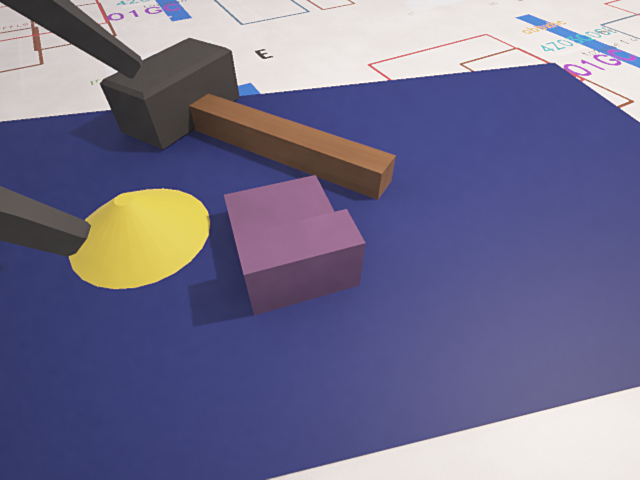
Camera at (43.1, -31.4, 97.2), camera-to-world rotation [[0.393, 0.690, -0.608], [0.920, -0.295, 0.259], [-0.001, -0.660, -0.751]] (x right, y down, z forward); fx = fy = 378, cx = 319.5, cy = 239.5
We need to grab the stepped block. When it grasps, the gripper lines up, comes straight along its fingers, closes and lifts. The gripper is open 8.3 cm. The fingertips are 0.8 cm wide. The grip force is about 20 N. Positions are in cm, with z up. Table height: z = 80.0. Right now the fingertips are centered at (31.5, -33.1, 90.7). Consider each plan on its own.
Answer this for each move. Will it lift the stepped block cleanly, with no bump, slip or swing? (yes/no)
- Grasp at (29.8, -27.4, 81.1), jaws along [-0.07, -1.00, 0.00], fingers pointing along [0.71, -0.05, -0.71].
yes
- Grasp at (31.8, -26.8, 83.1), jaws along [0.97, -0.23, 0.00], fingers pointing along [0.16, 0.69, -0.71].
yes
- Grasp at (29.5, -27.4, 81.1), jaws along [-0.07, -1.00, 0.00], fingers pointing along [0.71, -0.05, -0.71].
yes
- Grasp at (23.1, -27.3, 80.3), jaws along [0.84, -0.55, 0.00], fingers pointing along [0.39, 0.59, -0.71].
no
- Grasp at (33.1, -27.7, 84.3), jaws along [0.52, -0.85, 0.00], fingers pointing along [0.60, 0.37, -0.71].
no
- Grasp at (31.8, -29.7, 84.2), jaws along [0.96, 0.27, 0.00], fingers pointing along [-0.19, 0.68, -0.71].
no
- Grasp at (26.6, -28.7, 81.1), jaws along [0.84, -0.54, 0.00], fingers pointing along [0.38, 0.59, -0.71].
no
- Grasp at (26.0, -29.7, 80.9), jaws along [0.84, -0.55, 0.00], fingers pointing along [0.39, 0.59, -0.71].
no
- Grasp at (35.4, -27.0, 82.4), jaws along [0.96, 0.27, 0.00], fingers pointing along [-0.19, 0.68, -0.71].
no
